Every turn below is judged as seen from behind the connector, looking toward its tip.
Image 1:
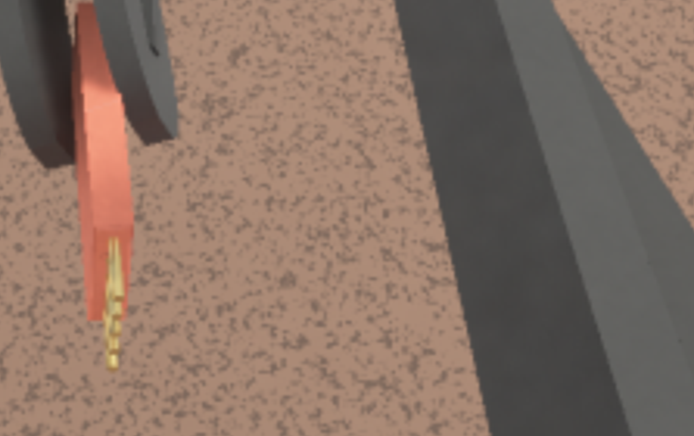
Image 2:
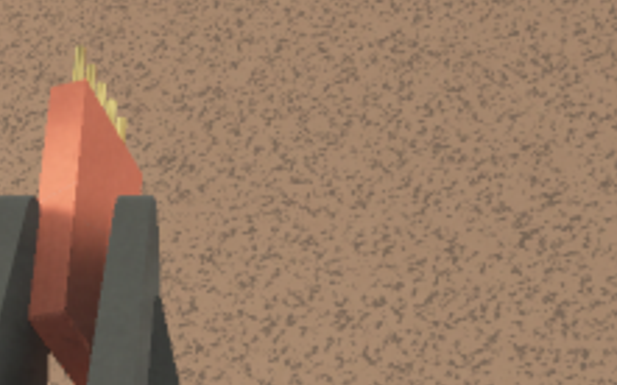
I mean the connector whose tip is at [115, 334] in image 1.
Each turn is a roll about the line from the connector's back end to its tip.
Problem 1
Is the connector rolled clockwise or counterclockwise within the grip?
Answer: counterclockwise
